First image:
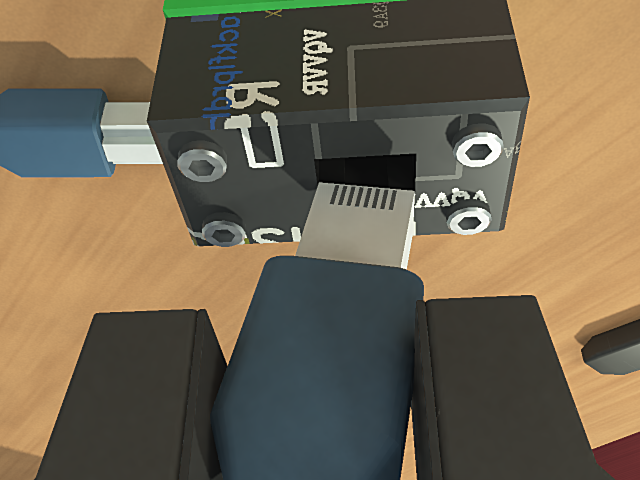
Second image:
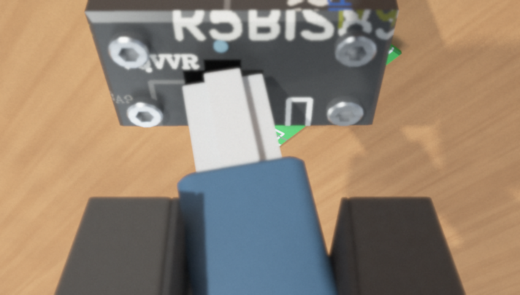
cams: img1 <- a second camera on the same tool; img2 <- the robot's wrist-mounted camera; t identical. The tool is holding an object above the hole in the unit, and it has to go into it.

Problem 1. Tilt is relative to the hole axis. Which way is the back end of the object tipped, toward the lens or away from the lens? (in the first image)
Toward the lens
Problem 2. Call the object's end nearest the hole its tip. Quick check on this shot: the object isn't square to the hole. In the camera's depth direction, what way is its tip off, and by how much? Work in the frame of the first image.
Away from the camera, 10°
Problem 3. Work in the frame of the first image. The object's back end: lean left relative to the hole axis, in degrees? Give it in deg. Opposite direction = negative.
11
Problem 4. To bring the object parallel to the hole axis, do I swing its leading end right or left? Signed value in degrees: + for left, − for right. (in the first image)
11
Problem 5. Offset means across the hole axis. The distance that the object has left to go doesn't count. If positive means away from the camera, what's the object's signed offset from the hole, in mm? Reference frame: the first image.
+2 mm
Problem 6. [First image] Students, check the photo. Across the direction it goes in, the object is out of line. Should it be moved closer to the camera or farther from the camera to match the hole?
Closer
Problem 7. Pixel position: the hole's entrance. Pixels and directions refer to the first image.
[366, 176]
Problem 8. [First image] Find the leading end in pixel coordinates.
[367, 205]
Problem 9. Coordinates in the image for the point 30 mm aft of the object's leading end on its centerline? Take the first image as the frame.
[315, 413]
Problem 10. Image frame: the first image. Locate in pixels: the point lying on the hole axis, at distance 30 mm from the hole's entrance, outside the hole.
[377, 404]
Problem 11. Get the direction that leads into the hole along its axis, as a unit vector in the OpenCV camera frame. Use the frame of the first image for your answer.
[0.00, -0.81, 0.59]
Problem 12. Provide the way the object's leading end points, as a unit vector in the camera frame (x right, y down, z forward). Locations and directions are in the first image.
[0.21, -0.69, 0.69]
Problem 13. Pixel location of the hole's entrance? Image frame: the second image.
[224, 86]
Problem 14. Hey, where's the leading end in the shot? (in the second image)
[223, 91]
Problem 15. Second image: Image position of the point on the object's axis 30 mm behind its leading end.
[262, 288]
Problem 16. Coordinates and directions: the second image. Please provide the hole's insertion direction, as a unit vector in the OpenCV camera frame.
[0.00, -0.79, 0.61]
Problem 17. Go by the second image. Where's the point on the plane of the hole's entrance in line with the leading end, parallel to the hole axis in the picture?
[223, 77]
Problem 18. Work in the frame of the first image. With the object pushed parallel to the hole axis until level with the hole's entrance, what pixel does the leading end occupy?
[366, 187]
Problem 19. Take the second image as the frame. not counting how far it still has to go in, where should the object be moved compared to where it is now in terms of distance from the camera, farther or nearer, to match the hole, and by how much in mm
farther, 2 mm
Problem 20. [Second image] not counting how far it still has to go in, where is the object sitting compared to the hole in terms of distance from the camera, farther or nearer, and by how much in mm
nearer, 2 mm
